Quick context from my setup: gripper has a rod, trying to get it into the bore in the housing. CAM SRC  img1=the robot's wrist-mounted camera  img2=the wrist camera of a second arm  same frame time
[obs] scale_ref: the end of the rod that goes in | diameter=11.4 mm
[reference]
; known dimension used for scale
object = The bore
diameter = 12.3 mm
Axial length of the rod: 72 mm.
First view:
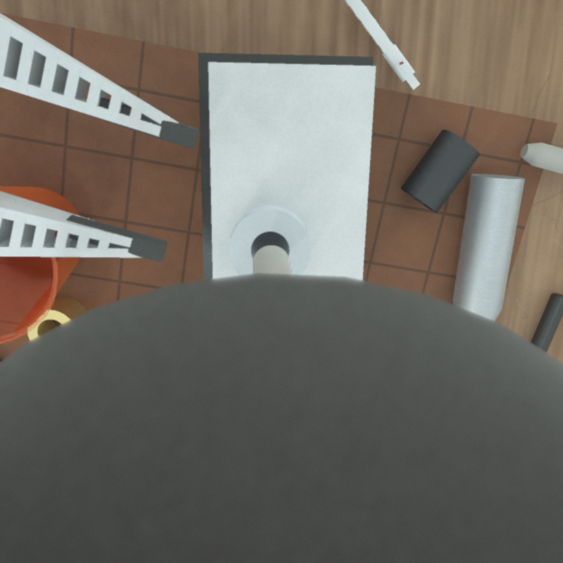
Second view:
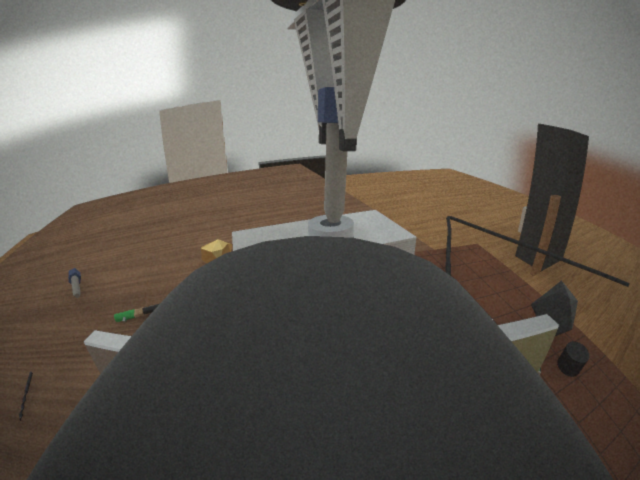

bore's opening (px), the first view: (270, 250)
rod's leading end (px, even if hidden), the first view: (270, 256)
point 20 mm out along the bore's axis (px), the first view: (271, 266)
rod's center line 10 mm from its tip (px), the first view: (271, 266)
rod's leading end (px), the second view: (333, 220)
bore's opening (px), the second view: (330, 222)
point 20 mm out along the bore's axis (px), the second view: (329, 188)
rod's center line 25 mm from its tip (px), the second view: (335, 177)
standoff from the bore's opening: 0.7 mm
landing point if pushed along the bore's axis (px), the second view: (333, 222)
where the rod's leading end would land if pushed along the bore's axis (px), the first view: (270, 255)
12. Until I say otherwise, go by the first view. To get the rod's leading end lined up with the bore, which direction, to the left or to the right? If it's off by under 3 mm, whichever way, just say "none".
none
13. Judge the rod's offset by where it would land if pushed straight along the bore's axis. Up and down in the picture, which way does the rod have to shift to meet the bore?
Up
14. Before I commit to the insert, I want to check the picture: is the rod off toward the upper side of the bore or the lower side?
It's off toward the lower side in the picture.
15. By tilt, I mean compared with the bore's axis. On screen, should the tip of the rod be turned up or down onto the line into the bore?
down
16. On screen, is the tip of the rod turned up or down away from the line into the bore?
up
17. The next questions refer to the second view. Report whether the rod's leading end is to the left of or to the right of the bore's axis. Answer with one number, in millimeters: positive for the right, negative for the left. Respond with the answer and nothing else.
1.6
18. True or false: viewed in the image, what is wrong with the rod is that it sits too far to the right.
True
